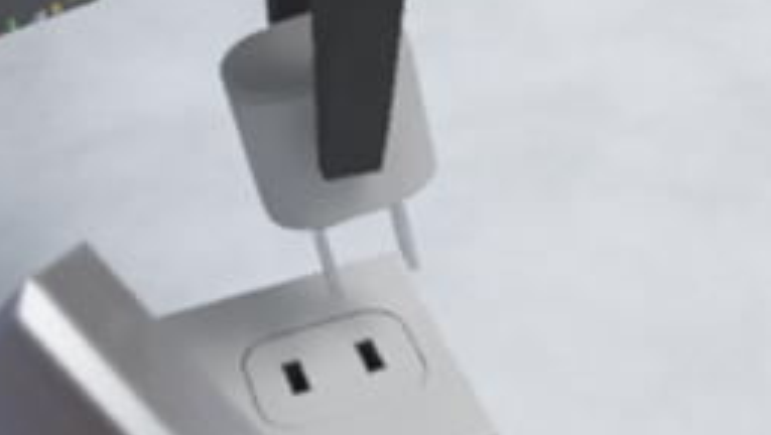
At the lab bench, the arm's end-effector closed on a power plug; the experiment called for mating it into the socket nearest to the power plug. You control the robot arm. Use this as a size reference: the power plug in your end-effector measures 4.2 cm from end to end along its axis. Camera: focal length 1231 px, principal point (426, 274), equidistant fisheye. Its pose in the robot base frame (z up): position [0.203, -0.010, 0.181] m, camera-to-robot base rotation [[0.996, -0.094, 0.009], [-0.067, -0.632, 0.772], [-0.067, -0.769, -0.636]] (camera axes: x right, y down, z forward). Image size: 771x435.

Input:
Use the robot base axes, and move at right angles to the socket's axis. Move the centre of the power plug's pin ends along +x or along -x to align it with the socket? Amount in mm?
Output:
-x, 8.1 mm

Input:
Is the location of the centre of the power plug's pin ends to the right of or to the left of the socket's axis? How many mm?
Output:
Right, 8.4 mm

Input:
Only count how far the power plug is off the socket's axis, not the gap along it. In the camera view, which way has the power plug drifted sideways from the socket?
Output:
To the right
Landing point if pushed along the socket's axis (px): (381, 341)
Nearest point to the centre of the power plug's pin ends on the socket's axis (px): (322, 299)
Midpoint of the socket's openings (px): (333, 366)
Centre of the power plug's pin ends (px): (372, 274)

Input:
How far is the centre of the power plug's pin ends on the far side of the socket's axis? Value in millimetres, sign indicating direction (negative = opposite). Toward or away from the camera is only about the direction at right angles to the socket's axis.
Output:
4.5

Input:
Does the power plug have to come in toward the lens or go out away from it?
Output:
in

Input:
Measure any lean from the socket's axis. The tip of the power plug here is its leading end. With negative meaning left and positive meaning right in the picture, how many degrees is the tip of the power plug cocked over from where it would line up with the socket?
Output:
7°

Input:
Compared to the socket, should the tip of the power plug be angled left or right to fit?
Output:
Left.
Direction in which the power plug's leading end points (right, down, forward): [0.18, 0.75, 0.63]
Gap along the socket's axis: 14.4 mm

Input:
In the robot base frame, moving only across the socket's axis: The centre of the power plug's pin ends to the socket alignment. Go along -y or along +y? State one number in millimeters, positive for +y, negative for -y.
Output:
-5.1

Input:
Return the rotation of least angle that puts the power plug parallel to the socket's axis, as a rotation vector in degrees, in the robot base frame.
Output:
[0, 7, 0]

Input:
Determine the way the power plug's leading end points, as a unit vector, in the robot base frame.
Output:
[0.11, 0.00, -0.99]

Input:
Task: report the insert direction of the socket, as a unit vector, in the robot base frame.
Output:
[0.00, 0.00, -1.00]
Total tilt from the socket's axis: 7°
